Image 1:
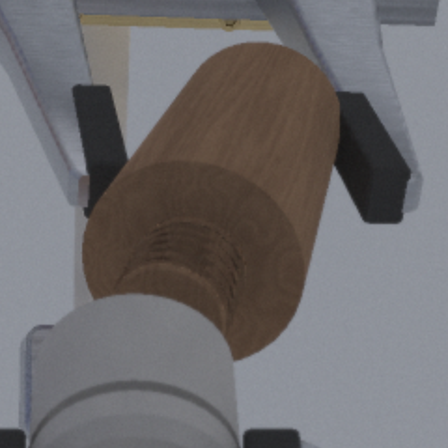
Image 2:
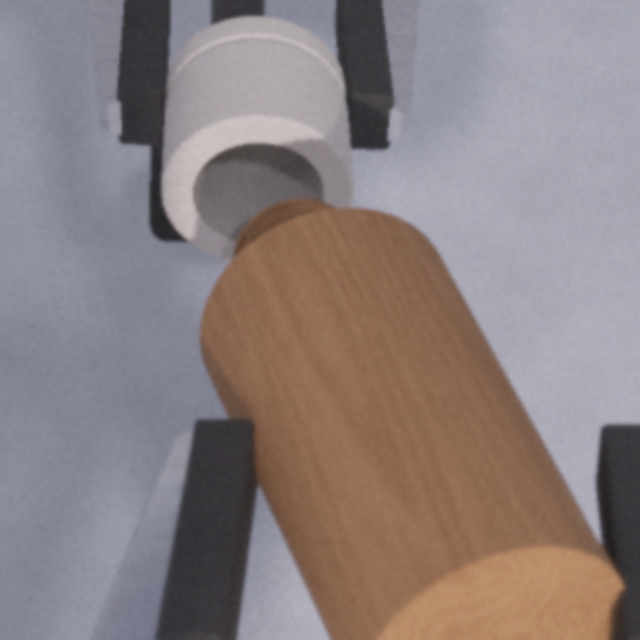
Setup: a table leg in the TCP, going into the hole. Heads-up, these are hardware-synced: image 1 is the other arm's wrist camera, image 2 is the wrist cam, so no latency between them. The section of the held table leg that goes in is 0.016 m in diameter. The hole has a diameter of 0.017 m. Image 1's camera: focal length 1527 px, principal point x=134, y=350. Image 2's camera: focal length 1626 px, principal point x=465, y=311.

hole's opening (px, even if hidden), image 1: x=134, y=372
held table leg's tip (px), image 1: x=166, y=320
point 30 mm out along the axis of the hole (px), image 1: x=134, y=237
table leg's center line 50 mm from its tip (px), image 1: x=237, y=169
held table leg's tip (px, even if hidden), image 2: x=291, y=248
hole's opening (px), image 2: x=258, y=194
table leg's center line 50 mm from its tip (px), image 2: x=423, y=508
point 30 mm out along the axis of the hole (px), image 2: x=262, y=360
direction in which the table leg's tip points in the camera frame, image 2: [-0.35, -0.57, 0.74]
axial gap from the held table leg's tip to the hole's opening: 8 mm
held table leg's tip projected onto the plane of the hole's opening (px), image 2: x=289, y=205
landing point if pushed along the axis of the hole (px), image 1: x=167, y=362

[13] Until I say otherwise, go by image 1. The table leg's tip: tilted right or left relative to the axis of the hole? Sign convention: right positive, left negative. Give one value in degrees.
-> -13.7

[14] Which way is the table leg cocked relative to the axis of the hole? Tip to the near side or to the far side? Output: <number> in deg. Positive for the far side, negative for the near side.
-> -8.3

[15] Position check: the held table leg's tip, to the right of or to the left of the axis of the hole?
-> right

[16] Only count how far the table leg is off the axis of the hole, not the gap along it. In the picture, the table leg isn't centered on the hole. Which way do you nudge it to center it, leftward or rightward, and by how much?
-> Leftward, 4 mm

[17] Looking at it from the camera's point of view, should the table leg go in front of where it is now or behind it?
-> behind

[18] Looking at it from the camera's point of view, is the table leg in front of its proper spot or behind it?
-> front

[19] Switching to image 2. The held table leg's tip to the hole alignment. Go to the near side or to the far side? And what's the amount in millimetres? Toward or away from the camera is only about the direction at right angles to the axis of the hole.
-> near side, 2 mm

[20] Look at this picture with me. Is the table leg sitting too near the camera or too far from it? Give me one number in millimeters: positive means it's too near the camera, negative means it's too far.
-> -2 mm
